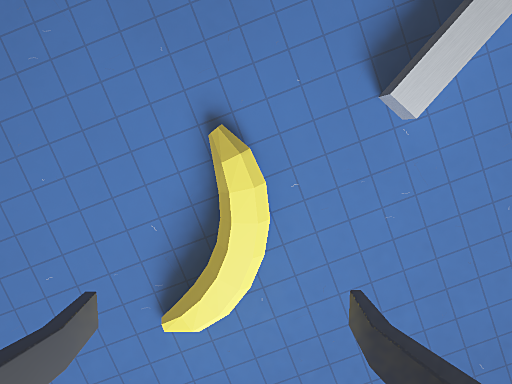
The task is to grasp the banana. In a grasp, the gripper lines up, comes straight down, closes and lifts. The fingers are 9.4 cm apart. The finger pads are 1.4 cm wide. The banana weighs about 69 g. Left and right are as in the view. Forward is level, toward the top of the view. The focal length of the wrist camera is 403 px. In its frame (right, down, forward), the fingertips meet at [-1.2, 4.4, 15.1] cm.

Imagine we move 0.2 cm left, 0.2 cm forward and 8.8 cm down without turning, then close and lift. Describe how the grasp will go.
The fingers miss it, and close on air.

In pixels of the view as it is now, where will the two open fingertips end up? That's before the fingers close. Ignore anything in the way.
[150, 240] and [310, 240]
